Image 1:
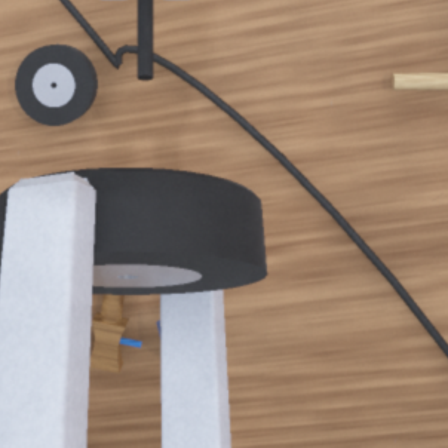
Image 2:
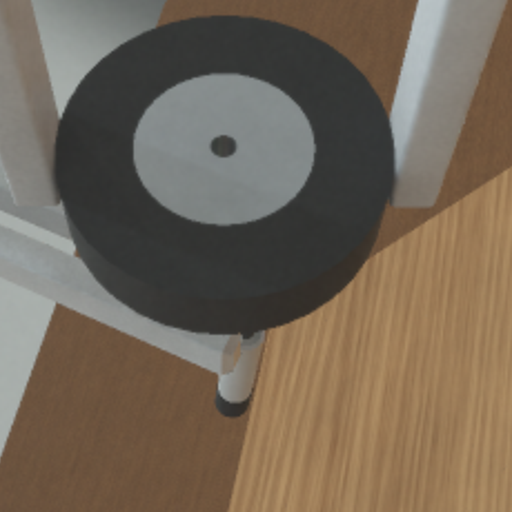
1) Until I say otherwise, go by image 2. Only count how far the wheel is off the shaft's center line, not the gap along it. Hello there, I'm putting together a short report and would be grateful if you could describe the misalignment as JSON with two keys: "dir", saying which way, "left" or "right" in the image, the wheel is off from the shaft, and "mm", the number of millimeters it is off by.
{"dir": "left", "mm": 7}

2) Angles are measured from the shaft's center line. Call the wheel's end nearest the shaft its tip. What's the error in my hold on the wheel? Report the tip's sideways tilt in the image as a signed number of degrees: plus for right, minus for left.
3°

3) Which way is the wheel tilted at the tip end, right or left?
Right
